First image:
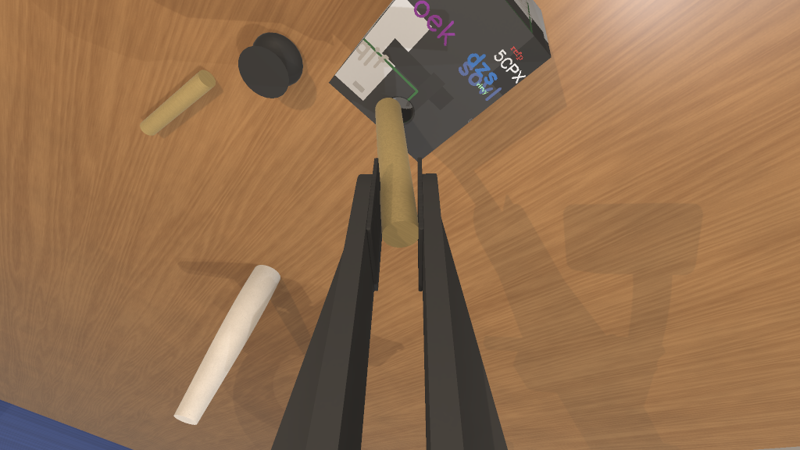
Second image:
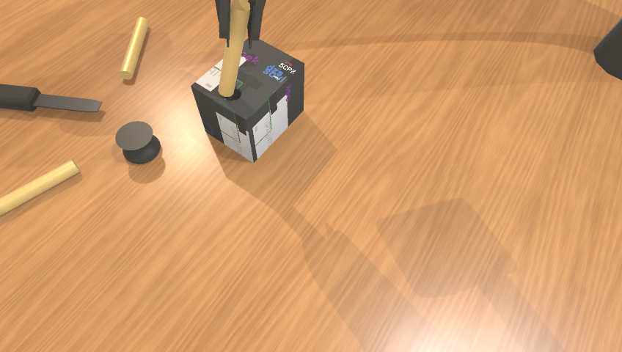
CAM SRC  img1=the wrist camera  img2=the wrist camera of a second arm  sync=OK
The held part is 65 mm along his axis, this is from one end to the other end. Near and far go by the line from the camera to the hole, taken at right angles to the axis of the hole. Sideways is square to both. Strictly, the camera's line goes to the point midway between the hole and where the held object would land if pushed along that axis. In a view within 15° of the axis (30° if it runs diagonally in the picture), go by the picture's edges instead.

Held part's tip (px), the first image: (388, 109)
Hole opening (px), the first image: (399, 111)
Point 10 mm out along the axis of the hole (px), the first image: (393, 124)
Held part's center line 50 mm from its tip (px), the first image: (397, 196)
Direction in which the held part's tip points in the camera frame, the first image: [-0.06, -0.70, 0.71]
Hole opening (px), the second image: (232, 93)
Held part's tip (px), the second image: (226, 91)
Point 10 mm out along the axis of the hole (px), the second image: (230, 82)
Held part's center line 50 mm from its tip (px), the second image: (237, 28)
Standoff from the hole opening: 1.6 mm
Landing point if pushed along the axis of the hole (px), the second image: (226, 92)
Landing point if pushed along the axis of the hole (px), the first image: (389, 107)
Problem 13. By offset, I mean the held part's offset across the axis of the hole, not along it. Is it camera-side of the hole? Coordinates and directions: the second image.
No.
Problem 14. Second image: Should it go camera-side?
Yes.
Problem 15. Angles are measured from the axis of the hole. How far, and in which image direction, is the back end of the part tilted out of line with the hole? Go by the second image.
15° to the right
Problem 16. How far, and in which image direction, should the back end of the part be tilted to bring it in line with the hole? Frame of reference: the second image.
15° to the left
